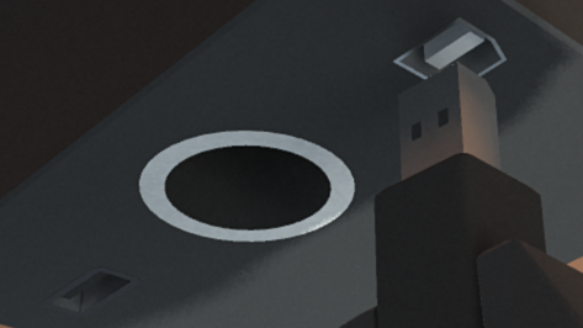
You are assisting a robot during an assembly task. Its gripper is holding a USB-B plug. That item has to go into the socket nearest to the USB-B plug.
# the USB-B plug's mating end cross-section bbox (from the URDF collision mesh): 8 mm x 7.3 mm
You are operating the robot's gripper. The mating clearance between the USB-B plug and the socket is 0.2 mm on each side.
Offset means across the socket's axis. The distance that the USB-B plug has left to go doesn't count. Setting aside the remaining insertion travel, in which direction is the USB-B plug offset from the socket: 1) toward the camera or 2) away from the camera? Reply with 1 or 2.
2

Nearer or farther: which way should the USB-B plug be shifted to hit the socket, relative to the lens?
Nearer

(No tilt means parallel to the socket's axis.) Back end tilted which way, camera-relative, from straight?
Away from the camera.

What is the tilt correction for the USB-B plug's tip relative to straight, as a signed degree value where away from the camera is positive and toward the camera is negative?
+2°

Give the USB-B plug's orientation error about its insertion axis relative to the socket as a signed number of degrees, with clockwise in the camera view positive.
2°

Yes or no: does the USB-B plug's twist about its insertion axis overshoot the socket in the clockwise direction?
Yes

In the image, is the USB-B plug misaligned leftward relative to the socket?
Yes

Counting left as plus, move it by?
-1 mm

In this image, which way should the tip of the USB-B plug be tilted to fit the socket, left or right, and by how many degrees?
Left, 2 degrees

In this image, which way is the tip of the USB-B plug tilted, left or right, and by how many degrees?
Right, 2 degrees
